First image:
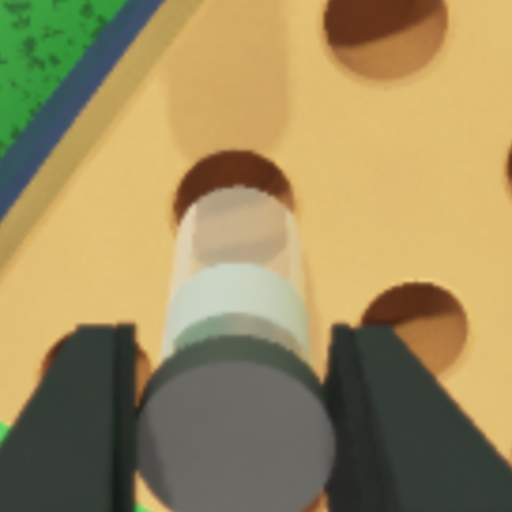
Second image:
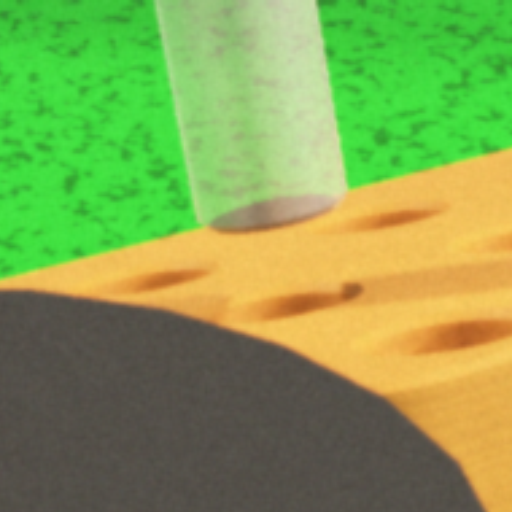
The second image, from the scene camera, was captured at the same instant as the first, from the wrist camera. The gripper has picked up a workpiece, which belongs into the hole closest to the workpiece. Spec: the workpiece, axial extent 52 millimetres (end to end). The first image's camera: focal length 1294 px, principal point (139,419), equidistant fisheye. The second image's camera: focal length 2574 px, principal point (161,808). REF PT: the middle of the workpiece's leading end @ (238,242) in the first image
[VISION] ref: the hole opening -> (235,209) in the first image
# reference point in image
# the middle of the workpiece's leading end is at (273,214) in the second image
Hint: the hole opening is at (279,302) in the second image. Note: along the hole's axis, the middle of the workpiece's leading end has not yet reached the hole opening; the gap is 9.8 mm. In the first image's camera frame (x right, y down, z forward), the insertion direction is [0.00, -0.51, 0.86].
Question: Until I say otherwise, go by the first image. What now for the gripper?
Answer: Tilt the workpiece's tail end 4° right, pivoting on its tip. Move the workpiece 1 mm closer to the camera. Then push it straight in.

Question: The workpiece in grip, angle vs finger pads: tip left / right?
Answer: Right
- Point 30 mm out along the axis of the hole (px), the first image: (251,300)
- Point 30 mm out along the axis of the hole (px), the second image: (237,25)
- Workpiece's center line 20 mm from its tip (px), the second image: (240,29)
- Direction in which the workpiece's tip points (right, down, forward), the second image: [0.20, 0.88, 0.43]
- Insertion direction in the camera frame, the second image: [0.17, 0.92, 0.36]
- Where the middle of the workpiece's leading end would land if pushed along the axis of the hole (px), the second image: (286,301)
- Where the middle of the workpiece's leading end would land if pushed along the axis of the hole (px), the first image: (234,215)

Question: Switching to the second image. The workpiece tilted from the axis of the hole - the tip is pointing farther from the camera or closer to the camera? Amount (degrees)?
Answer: Farther, 4°

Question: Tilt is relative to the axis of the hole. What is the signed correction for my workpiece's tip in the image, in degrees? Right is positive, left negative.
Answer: -2°

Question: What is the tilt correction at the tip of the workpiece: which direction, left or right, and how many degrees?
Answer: Left, 2°
